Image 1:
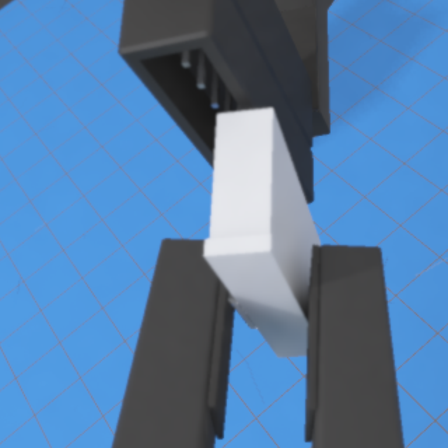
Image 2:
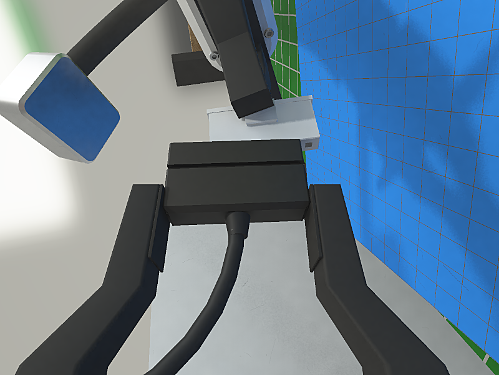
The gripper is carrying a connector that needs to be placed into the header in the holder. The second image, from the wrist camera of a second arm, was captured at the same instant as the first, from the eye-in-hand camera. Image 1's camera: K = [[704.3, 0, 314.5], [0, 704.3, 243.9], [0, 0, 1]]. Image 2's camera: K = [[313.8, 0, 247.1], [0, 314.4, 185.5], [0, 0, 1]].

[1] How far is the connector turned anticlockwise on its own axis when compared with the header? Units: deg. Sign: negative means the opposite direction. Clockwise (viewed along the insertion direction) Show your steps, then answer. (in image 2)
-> Across its leading end, its midline runs from [211, 157] to [319, 143]
Matched to the header, that would run from [210, 153] to [318, 147]
So it's rolled about 6° clockwise
=> -6
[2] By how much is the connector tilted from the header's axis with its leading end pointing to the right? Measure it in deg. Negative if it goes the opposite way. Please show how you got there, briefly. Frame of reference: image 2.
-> Leading end at [265, 150]
10 mm back along its center line: [262, 128]
If it were straight, that would be at [263, 128]
The difference has a component of 1.1 px to the left
At about 2.82 px/mm, that's 1.1 / 2.82 = 0.4 mm
Its back end leans asin(0.4 / 10) = 2° that way, so its leading end points to the right
=> 2
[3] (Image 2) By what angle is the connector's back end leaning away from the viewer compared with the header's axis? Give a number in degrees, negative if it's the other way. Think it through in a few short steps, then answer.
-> Leading end at [265, 150]
10 mm back along its center line: [262, 128]
If it were straight, that would be at [263, 128]
The difference has a component of 0.1 px toward the viewer
At about 1.91 px/mm, that's 0.1 / 1.91 = 0.1 mm
Its back end leans asin(0.1 / 10) = 1° that way, so its leading end points away from the viewer
=> -1
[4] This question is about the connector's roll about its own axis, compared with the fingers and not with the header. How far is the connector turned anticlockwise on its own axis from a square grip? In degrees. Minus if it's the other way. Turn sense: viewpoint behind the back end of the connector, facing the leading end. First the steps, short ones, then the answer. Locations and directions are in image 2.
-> Across its leading end, its midline runs from [211, 157] to [319, 143]
Square in the fingers, that would run from [214, 163] to [319, 136]
So it's rolled about 12° anticlockwise
=> 12
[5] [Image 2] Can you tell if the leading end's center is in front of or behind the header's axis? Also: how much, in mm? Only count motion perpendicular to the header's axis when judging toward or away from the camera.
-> behind, 3.2 mm
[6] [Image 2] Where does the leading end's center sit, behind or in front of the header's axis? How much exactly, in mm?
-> behind, 3.2 mm
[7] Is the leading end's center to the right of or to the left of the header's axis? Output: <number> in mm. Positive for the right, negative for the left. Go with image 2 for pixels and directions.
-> 9.8
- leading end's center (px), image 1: [277, 186]
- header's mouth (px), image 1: [233, 142]
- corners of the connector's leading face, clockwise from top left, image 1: [217, 112], [272, 106], [320, 240], [280, 243]
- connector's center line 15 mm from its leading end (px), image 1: [275, 285]
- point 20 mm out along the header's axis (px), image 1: [228, 286]
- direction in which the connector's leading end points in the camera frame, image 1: [-0.01, -0.90, 0.43]
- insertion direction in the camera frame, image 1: [-0.02, -0.92, 0.40]
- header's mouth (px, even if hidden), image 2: [235, 150]
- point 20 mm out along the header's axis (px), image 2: [234, 106]
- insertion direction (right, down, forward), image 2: [0.04, 0.85, -0.52]
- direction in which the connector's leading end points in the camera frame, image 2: [0.08, 0.85, -0.52]
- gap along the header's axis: 1.9 mm
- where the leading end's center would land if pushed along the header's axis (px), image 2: [265, 155]
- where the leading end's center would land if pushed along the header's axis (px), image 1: [277, 174]
